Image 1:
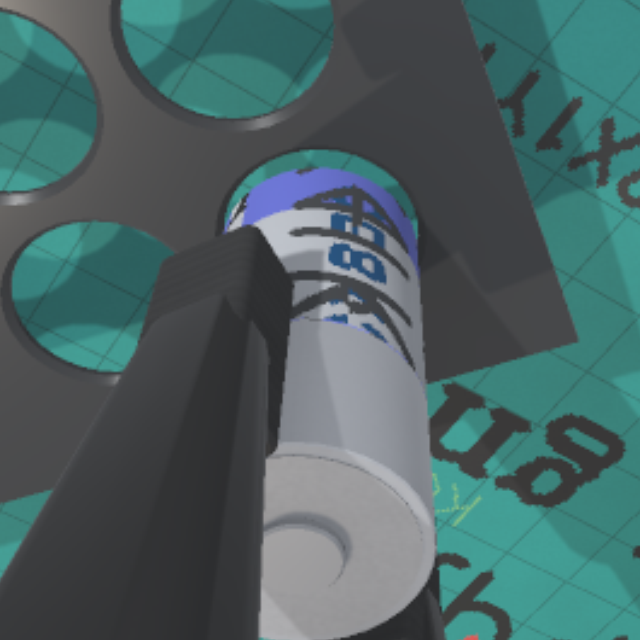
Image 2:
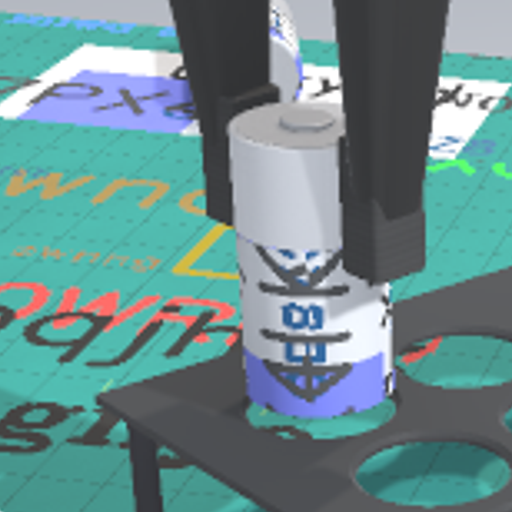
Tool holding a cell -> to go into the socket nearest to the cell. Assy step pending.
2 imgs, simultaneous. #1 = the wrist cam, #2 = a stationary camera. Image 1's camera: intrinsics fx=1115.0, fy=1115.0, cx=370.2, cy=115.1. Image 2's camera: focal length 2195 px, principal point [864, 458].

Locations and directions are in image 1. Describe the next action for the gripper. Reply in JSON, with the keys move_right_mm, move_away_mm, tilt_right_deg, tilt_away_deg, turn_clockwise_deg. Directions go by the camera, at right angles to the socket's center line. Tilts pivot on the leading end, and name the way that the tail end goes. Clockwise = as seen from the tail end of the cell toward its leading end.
{"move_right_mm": 0.0, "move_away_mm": 0.2, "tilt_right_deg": 0, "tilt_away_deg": 0, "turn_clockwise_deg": 0}
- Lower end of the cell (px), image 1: [319, 251]
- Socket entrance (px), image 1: [320, 238]
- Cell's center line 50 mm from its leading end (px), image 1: [297, 551]
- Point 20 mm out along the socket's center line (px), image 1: [314, 330]
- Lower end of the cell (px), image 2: [321, 387]
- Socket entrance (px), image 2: [321, 403]
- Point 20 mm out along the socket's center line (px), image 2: [316, 302]
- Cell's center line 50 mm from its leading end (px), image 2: [306, 123]
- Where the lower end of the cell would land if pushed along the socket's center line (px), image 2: [321, 404]
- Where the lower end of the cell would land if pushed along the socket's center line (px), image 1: [320, 237]
